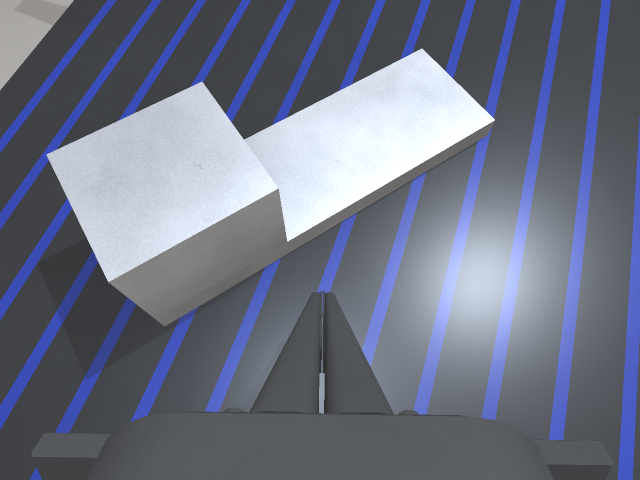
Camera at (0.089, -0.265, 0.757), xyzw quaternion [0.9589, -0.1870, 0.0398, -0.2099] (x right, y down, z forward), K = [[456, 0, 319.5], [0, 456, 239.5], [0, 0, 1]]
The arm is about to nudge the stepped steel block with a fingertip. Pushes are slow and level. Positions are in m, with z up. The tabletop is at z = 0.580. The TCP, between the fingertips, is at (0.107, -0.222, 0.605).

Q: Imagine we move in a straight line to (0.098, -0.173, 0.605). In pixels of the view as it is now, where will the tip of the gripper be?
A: (251, 196)

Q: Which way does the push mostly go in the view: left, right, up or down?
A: up

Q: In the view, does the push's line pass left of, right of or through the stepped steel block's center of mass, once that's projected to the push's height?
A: Through it

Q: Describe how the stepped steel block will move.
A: It slides along with almost no turn.
